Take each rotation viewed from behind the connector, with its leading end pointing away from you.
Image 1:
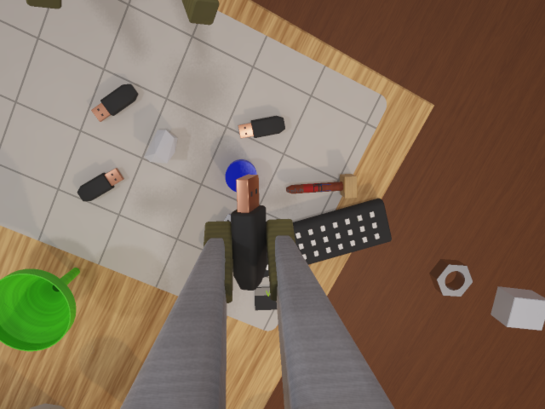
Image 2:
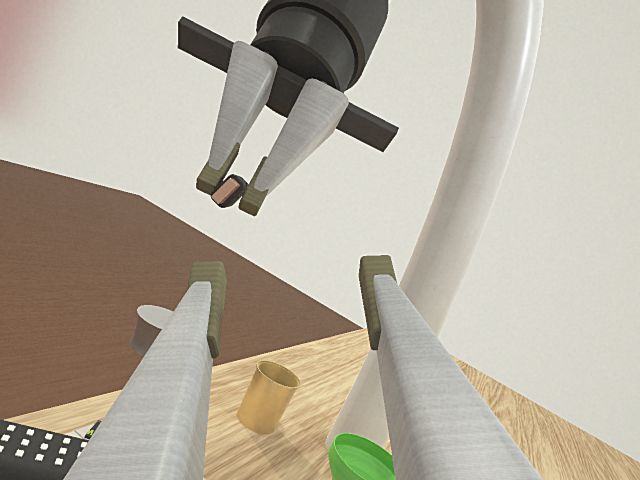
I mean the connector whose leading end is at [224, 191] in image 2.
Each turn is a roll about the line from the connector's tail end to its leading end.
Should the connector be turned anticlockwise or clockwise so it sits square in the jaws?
clockwise
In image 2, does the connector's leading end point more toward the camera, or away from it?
toward
